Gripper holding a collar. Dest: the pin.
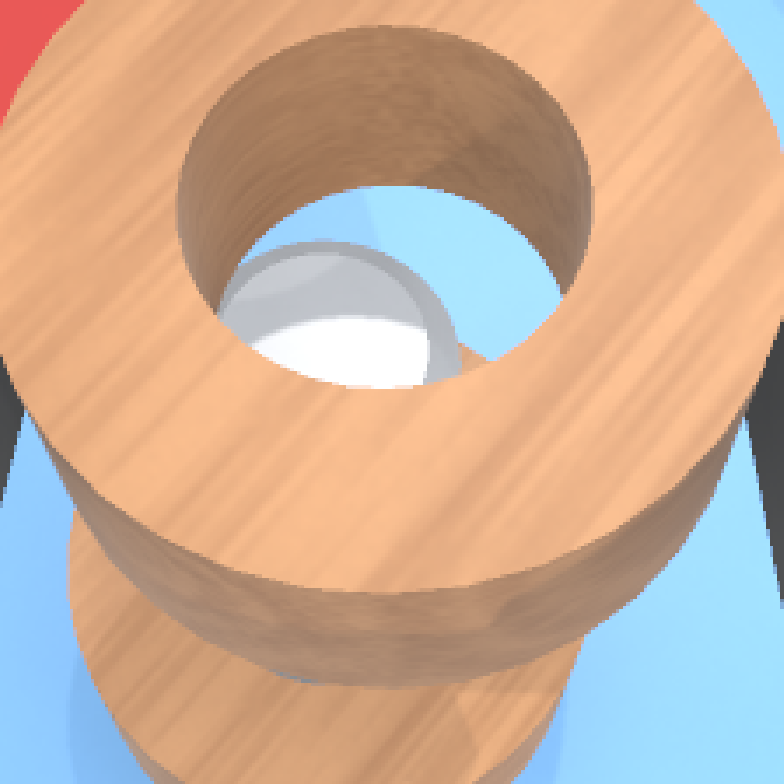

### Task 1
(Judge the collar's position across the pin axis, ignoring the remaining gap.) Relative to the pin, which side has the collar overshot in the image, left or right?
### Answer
Right
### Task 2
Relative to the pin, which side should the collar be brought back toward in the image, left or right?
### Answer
Left
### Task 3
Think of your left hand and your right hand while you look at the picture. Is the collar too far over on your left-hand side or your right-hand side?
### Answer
It's too far over on the right-hand side.
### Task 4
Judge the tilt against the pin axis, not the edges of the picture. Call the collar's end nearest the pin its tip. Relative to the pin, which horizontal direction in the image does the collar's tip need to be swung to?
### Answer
Left
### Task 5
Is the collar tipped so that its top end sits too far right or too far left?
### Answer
left
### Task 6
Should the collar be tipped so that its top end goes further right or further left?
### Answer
right
